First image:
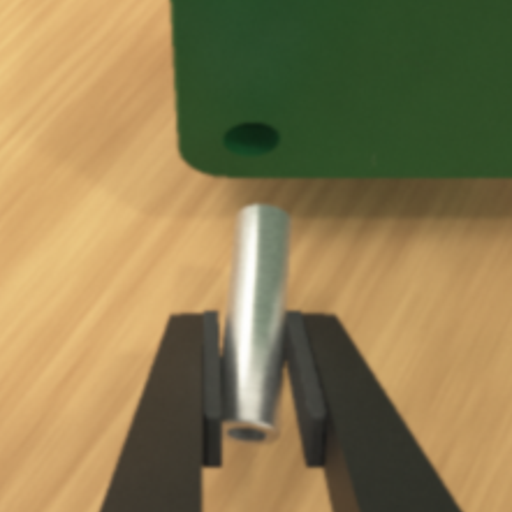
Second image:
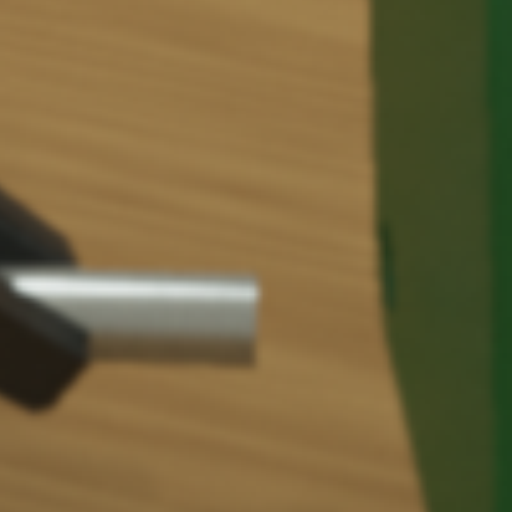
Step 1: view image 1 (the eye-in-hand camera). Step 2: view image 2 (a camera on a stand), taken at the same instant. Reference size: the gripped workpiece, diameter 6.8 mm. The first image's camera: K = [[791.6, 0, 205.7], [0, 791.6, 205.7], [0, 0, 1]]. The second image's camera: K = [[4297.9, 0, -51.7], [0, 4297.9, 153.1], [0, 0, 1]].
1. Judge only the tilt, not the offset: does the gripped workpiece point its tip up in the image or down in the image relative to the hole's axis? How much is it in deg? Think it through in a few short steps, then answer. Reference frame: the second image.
Tip at (256, 322)
10 mm back along its center line: (119, 317)
If it were straight, that would be at (119, 332)
The difference has a component of 14.8 px up in the image
At about 13.66 px/mm, that's 14.8 / 13.66 = 1.1 mm
Its rear end leans asin(1.1 / 10) = 6° that way, so its tip points down in the image
Answer: 6° down
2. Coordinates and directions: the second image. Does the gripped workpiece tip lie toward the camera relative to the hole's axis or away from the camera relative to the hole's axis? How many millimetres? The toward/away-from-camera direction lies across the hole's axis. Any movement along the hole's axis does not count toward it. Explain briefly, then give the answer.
The second image: tip at (256, 322), hole at (387, 267)
The first image: tip at (263, 221), hole at (251, 139)
Let g be the gap along the axis, d the offset away from the second image's camera, and s the offset downward in the second image
s ≈ 3.2 mm
In the second image it looks 9.9 mm out along the axis: 1.0 g + 0.09 d = 9.9
In the first image it looks 1.1 mm across the axis (right is positive): -0.9 d + 0.43 s = 1.1
Solving: g = 9.9 mm, d = 0.3 mm
Answer: 0.3 mm away
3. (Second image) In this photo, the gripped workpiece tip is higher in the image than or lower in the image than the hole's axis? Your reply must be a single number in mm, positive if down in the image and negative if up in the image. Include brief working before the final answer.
Tip at (256, 322), hole at (387, 267)
Gap along the axis ≈ 9.9 mm
Pushed straight in, it lands at (391, 311)
Its miss has a component of 44.4 px down in the image
Scale that way ≈ 13.68 px/mm
Offset = 44.4 / 13.68 = 3.2 mm
Answer: 3.2
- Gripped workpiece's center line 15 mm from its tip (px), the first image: (254, 334)
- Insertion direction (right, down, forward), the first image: [0.00, -0.85, 0.52]
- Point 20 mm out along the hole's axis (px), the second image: (115, 288)
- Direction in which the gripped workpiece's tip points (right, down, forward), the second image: [1.00, 0.03, -0.07]
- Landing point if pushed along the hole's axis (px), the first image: (260, 154)
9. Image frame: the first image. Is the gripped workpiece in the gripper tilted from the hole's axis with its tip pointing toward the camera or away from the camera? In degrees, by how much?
4° away
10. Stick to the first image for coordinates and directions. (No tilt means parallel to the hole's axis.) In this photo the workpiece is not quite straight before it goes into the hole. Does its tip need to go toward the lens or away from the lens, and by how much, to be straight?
Toward the lens, 4°
